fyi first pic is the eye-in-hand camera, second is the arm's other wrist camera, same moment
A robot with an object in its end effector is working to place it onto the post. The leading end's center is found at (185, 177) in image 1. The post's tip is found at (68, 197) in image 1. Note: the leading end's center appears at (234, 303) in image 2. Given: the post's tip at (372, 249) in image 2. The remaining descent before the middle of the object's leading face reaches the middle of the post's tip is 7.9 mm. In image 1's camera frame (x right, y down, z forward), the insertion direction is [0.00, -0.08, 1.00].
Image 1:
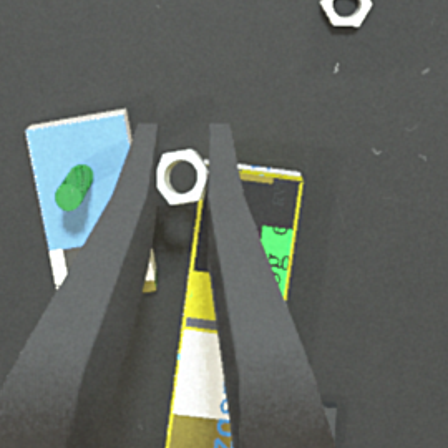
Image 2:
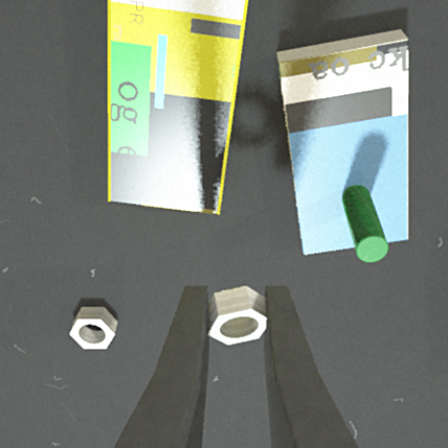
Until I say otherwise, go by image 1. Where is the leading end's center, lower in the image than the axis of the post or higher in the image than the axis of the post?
higher
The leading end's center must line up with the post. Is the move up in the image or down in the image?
down
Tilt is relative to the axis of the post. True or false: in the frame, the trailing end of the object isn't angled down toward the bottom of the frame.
True
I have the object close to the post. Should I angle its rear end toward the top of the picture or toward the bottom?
Bottom
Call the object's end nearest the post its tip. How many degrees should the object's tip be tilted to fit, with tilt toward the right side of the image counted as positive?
-9°
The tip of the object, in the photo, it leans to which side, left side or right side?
right
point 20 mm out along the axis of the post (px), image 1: (51, 225)
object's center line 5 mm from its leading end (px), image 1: (181, 176)
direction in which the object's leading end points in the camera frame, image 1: [0.16, 0.20, 0.97]
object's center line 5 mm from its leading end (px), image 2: (239, 327)
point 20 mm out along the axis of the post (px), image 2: (395, 322)
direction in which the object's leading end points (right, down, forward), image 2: [-0.16, -0.81, 0.57]
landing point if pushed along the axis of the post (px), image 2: (234, 276)
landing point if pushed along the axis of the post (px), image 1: (187, 168)
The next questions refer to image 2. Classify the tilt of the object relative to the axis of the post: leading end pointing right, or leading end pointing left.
left
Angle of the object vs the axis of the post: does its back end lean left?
no
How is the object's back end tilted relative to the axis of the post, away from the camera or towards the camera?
away
